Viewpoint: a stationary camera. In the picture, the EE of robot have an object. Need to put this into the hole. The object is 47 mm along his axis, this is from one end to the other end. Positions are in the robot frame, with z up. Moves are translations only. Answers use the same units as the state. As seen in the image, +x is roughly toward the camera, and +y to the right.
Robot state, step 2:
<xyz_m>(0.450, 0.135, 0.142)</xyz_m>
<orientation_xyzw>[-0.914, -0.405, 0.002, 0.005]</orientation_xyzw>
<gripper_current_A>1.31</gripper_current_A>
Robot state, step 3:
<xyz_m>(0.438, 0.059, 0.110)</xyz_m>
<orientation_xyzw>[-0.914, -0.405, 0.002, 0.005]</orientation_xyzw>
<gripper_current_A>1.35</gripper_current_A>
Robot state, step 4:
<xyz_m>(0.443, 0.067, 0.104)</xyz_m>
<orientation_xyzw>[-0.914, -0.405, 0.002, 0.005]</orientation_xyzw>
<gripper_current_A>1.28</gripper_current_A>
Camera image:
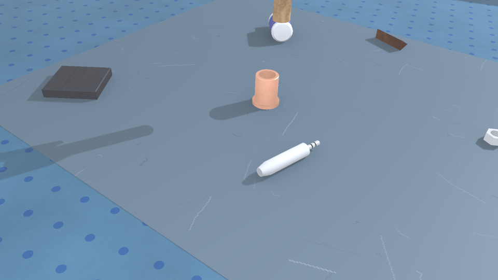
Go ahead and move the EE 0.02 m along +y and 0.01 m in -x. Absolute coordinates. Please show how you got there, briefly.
Now at (0.443, 0.067, 0.104)
Move by (-0.010, 0.020, 0.000)
x: 0.443 - 0.010 = 0.433
y: 0.067 + 0.020 = 0.087
z: 0.104 + 0.000 = 0.104
Answer: (0.433, 0.087, 0.104)
